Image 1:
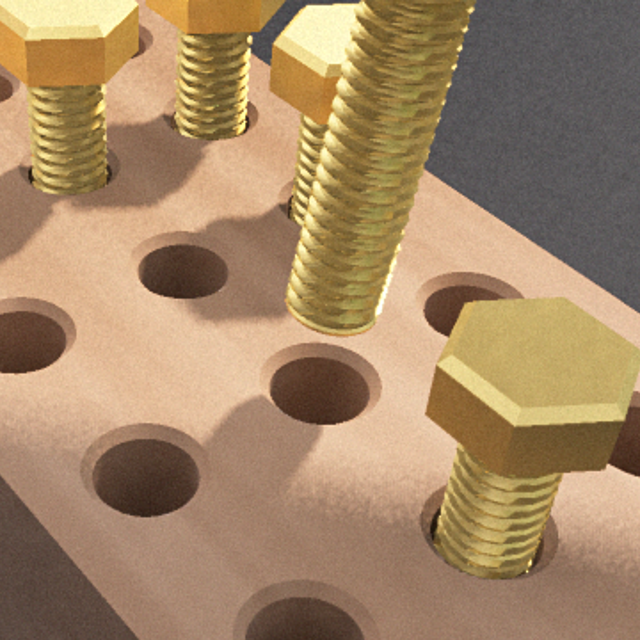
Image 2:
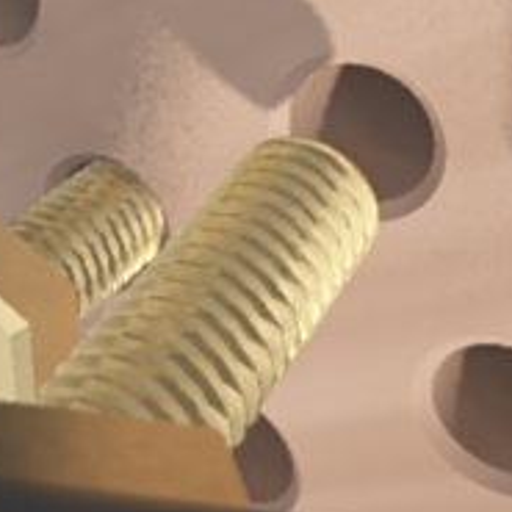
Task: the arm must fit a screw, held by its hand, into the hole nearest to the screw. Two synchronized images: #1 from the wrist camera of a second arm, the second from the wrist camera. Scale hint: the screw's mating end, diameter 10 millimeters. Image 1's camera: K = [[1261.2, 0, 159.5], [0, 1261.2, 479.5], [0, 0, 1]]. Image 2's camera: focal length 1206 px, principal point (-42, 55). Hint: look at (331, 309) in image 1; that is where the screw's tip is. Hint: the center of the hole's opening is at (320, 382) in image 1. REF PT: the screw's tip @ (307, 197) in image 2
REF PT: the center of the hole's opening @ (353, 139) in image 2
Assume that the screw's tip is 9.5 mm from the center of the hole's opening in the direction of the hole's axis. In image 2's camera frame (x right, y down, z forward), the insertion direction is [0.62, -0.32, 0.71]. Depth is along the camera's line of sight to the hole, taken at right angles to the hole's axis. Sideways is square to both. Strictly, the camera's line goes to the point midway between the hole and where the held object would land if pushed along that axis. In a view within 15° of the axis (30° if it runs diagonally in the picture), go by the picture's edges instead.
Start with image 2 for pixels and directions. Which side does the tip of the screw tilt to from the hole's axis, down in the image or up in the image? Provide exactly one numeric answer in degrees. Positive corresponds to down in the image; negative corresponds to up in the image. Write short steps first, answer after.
Tip at (307, 197)
20 mm back along its center line: (164, 384)
If it were straight, that would be at (154, 347)
The difference has a component of 34.0 px down in the image
At about 19.02 px/mm, that's 34.0 / 19.02 = 1.8 mm
Its back end leans asin(1.8 / 20) = 5° that way, so its tip points up in the image
Final answer: -5

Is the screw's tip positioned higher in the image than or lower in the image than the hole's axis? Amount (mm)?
Lower, 0.7 mm

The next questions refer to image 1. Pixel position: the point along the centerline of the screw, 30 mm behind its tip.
(407, 30)

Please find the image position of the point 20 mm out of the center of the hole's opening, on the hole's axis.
(342, 228)

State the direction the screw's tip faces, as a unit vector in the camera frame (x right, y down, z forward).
[-0.13, 0.70, 0.70]

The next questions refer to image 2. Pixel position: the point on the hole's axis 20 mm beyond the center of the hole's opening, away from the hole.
(224, 262)

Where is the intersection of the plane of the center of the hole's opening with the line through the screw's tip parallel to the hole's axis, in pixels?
(362, 143)

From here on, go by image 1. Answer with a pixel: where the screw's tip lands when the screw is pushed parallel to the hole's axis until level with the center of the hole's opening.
(321, 378)
